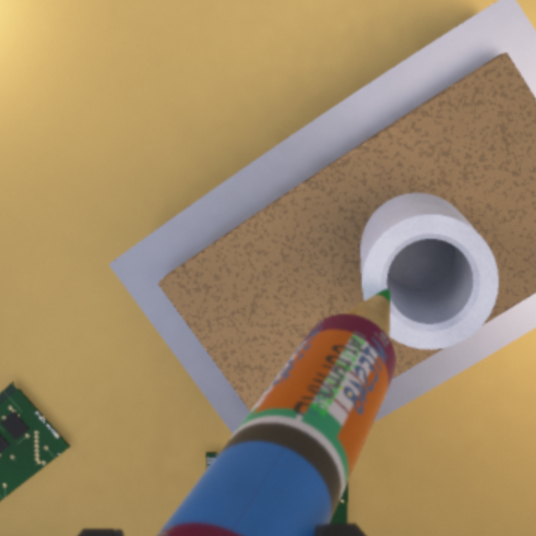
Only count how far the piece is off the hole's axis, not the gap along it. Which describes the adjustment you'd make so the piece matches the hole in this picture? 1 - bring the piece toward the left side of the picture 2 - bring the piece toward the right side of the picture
2
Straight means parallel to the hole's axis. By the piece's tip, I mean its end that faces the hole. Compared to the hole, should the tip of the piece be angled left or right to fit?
Left.
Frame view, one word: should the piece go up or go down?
up
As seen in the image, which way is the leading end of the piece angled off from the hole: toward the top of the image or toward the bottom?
top
